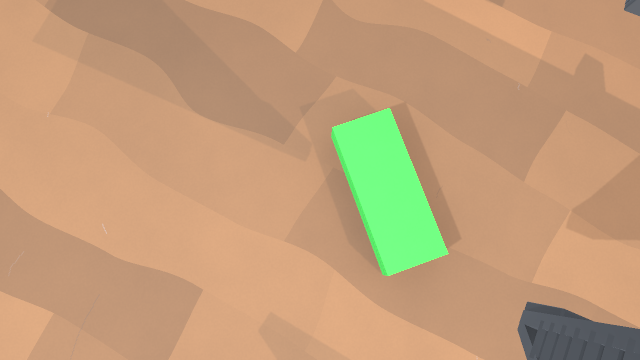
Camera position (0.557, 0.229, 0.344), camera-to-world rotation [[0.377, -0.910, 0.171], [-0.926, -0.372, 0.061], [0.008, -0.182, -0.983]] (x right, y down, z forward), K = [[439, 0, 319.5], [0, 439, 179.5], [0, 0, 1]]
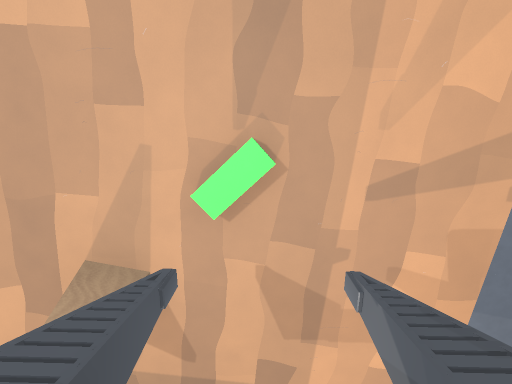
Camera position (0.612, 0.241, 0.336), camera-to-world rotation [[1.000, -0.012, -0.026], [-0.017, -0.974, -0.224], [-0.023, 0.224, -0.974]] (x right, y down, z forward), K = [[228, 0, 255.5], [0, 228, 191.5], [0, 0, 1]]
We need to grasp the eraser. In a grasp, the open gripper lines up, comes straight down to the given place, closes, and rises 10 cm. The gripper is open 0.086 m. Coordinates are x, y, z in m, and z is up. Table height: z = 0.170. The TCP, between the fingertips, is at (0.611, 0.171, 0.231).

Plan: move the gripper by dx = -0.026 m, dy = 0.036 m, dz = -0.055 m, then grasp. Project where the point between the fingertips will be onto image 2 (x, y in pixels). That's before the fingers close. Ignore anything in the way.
(223, 188)

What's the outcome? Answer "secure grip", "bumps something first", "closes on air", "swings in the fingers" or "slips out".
secure grip

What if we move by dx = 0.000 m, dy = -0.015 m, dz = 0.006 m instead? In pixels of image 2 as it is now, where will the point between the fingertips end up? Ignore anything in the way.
(260, 312)

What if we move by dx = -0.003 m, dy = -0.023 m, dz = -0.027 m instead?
(256, 286)

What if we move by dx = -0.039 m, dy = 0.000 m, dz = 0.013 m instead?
(176, 295)

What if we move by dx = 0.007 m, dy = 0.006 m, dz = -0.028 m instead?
(271, 244)

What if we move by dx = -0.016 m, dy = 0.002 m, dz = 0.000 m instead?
(228, 274)

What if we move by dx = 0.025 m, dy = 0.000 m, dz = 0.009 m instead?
(313, 290)

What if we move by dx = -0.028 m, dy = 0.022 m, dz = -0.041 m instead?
(218, 214)

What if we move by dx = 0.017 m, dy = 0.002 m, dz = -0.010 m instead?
(291, 265)
